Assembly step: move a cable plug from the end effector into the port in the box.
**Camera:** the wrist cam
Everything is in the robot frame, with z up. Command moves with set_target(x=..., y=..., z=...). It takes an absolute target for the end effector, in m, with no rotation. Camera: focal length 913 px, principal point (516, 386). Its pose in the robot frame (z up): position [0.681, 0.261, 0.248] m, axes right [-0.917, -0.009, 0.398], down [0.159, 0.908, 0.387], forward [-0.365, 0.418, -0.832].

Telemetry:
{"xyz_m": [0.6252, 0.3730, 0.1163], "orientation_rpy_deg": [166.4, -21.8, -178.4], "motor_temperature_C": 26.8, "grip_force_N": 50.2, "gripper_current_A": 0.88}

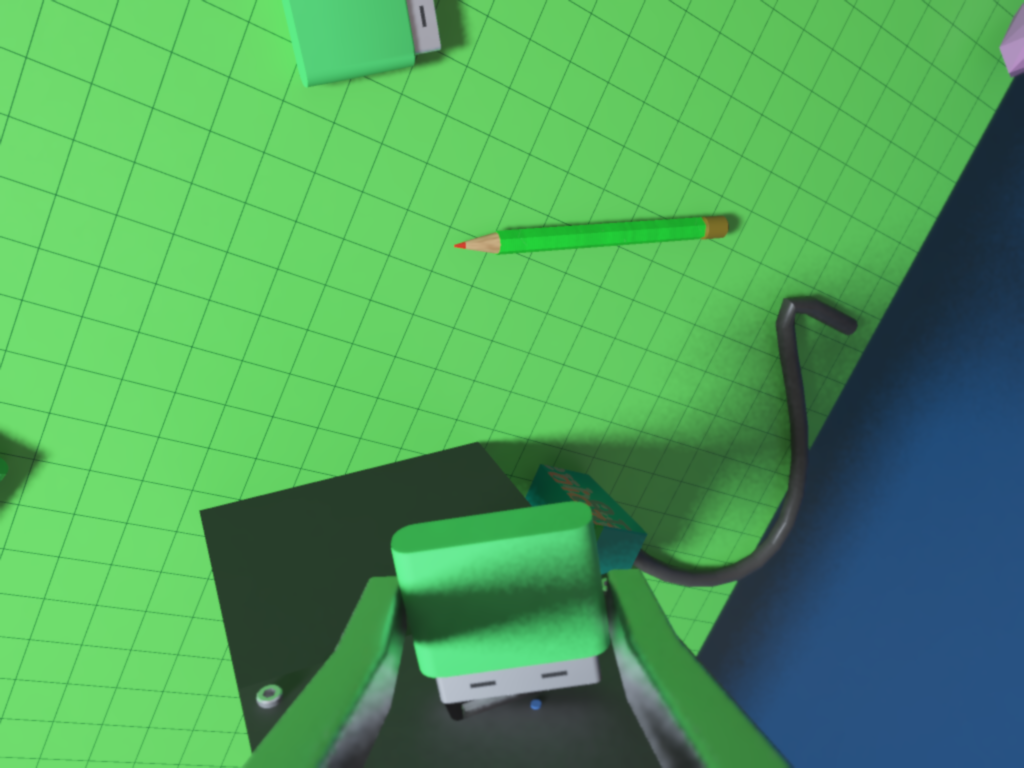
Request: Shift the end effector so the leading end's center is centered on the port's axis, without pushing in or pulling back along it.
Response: set_target(x=0.6243, y=0.3729, z=0.1149)
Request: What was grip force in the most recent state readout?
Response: 50.2 N
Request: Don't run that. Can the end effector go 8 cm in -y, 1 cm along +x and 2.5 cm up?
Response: set_target(x=0.6352, y=0.2930, z=0.1413)
